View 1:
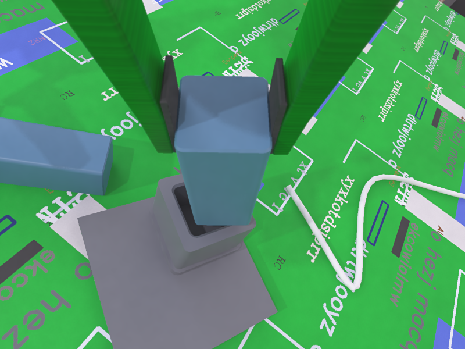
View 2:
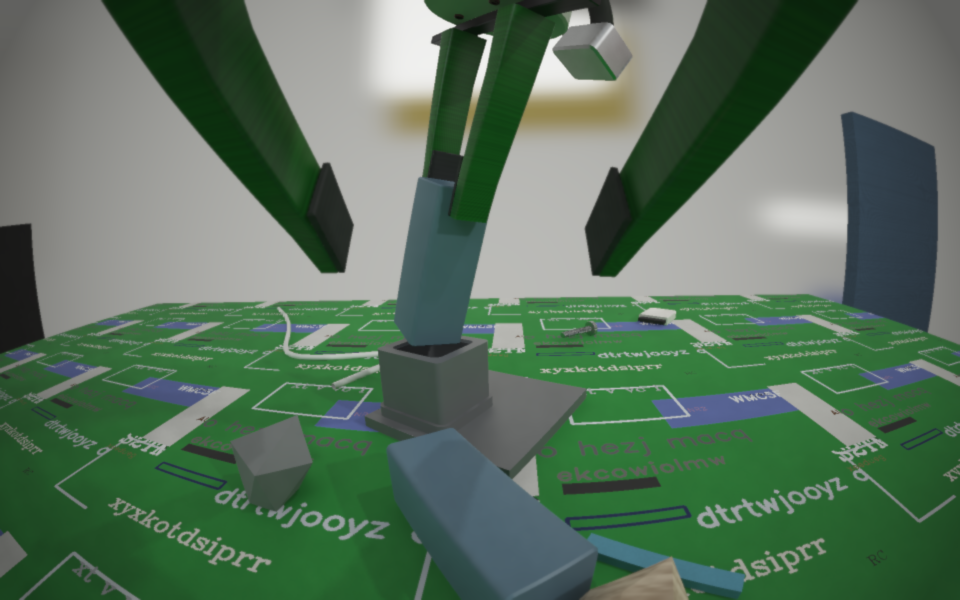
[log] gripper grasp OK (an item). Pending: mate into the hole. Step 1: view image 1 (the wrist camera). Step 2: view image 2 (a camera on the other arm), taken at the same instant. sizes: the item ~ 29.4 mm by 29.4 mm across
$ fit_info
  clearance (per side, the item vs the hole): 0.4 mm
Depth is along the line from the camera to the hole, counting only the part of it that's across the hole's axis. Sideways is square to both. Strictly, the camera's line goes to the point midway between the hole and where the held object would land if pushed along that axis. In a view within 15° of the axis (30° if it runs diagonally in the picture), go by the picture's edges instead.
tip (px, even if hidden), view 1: [222, 199]
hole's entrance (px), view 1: [207, 203]
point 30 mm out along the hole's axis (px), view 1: [222, 176]
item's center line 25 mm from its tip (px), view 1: [222, 181]
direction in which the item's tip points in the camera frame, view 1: [-0.03, 0.42, 0.91]
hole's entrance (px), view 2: [433, 344]
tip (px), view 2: [426, 332]
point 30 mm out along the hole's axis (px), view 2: [429, 289]
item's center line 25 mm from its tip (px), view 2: [433, 289]
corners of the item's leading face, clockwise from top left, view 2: [393, 321], [438, 320], [459, 343], [411, 346]
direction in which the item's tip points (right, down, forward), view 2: [-0.22, 0.91, 0.34]
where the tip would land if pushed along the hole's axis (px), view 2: [426, 341]
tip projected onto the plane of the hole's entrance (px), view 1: [220, 203]
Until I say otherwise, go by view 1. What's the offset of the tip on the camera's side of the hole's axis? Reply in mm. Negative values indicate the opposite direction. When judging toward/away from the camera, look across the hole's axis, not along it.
-4
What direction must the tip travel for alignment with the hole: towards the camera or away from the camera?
towards
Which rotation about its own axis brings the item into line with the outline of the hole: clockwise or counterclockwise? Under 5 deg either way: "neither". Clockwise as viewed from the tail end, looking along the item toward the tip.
counterclockwise
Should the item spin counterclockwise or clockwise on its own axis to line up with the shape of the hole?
counterclockwise
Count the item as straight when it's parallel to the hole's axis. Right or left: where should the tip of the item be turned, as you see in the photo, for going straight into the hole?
left
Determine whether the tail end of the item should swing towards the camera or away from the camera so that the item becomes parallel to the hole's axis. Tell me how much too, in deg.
13 deg away
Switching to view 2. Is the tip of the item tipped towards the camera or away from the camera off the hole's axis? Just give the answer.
away
